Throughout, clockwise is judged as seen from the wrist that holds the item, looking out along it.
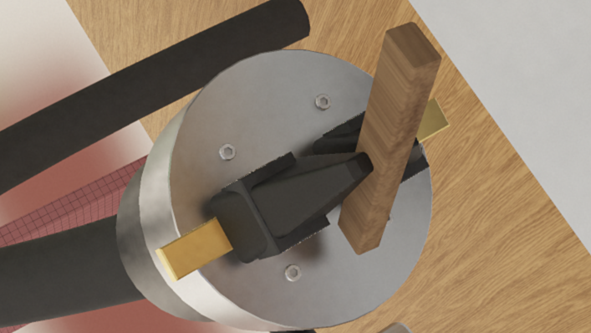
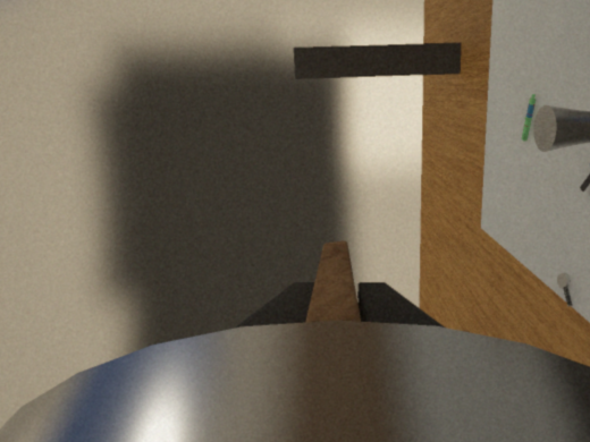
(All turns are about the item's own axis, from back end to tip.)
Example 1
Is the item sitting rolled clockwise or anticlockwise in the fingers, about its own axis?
Anticlockwise
